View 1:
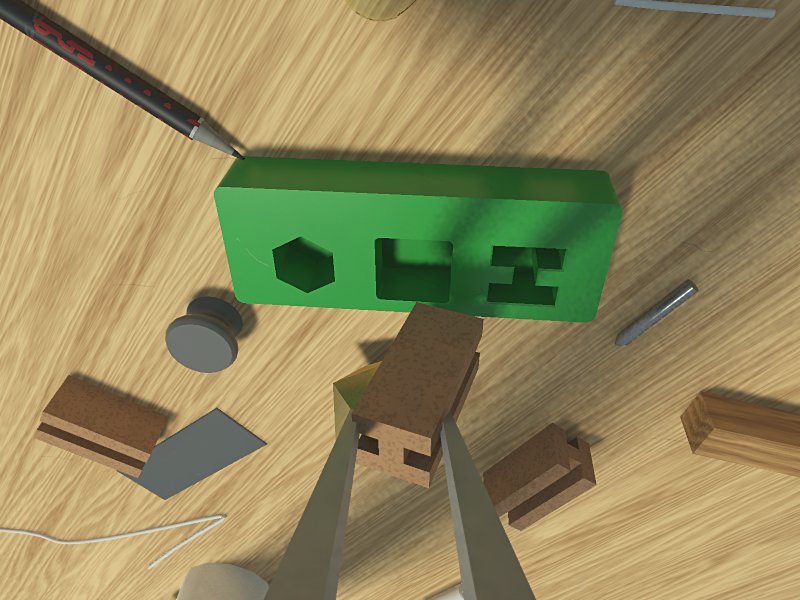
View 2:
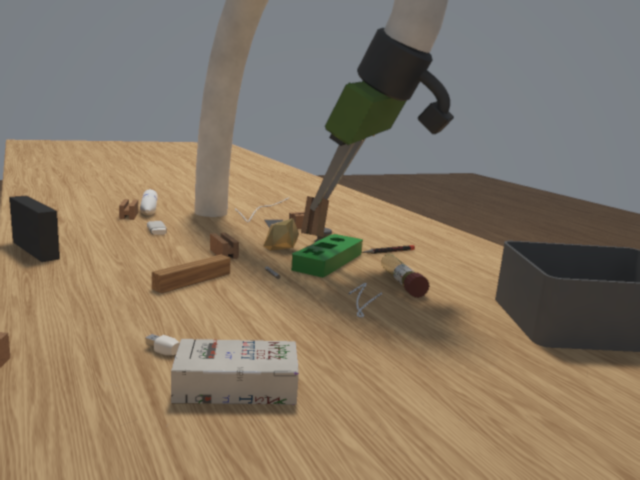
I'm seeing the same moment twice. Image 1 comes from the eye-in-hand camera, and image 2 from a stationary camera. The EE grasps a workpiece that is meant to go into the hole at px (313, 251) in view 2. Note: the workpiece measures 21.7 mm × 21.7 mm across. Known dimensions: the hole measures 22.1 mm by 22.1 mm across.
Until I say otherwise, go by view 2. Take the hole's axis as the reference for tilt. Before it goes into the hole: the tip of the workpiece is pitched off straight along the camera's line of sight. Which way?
Toward the lens
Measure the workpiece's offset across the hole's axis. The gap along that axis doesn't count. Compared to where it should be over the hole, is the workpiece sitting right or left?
left
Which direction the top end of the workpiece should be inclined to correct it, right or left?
It should be inclined to the left.
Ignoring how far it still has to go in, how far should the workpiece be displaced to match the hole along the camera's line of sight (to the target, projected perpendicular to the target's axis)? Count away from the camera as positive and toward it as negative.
-27 mm
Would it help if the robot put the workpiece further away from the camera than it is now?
No
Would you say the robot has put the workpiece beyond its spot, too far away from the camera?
Yes
